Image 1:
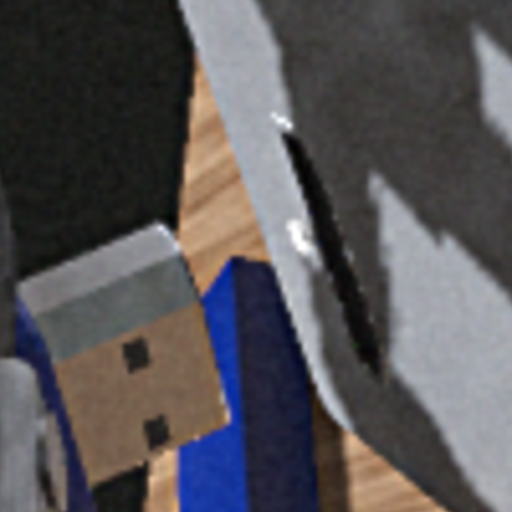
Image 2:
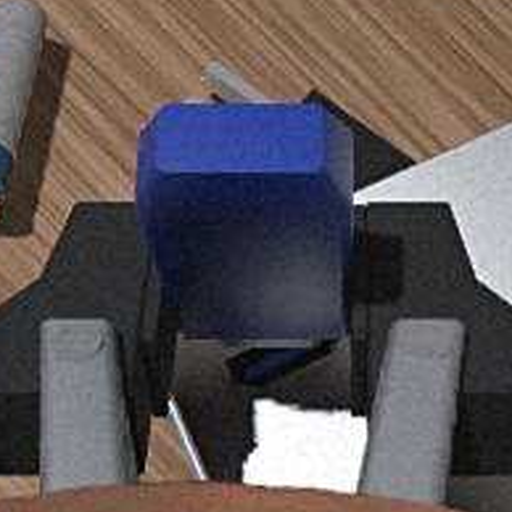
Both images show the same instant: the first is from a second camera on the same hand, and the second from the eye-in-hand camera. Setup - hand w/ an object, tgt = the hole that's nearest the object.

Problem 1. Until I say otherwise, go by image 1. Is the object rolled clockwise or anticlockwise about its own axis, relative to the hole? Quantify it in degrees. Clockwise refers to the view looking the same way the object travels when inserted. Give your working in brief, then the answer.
Across its tip, its midline runs from (185, 311) to (218, 362)
Matched to the hole, that would run from (190, 326) to (213, 347)
So it's rolled about 26° clockwise
Answer: clockwise, 26 deg

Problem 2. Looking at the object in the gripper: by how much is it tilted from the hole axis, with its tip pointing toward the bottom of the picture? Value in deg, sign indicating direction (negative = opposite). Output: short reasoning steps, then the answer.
Tip at (201, 336)
10 mm back along its center line: (34, 409)
If it were straight, that would be at (34, 409)
The difference has a component of 0.0 px toward the top of the picture
At about 18.55 px/mm, that's 0.0 / 18.55 = 0.0 mm
Its back end leans asin(0.0 / 10) = 0° that way
Answer: 0

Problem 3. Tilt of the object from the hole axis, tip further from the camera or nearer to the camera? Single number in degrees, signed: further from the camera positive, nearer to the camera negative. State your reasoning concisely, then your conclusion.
If it were straight, the object would be seen about 80° from end-on
It's seen about 80° from end-on
Its back end leans 80 - 80 = 0°
Answer: 0

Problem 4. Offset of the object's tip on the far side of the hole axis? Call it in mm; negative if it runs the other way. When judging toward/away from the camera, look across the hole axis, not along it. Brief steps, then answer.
Image 1: tip at (201, 336), hole at (335, 256)
Image 2: tip at (269, 329), hole at (287, 352)
Let g be the gap along the axis, d the offset away from image 1's camera, and s the offset downward in image 1
s ≈ 1.1 mm
In image 1 it looks 8.5 mm out along the axis: 0.97 g + 0.23 d = 8.5
In image 2 it looks 2.8 mm out along the axis: 0.29 g + 0.75 d - 0.6 s = 2.8
Solving: g = 8.4 mm, d = 1.3 mm
Answer: 1.3
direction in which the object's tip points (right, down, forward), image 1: [0.91, -0.38, 0.16]
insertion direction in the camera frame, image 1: [0.91, -0.38, 0.16]
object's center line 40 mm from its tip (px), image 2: (248, 188)
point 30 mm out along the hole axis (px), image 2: (277, 264)
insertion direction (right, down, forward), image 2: [0.00, 0.45, 0.89]
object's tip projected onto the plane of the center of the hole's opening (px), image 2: (272, 351)
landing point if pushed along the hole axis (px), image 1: (338, 277)
